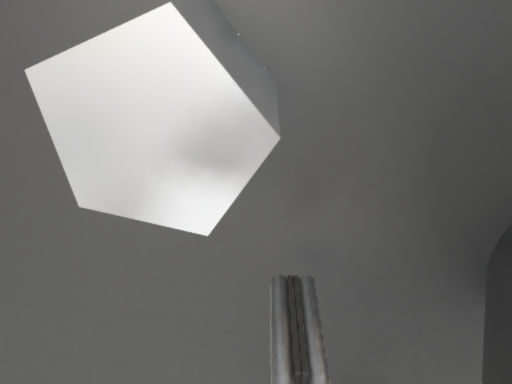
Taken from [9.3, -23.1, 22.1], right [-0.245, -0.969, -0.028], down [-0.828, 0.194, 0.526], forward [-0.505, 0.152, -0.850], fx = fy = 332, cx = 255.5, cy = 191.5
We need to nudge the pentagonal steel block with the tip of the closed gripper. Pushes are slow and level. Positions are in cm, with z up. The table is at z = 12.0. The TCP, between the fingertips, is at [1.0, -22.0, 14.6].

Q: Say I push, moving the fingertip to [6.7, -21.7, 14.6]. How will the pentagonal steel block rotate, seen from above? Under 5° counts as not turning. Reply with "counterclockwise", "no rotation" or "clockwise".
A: counterclockwise
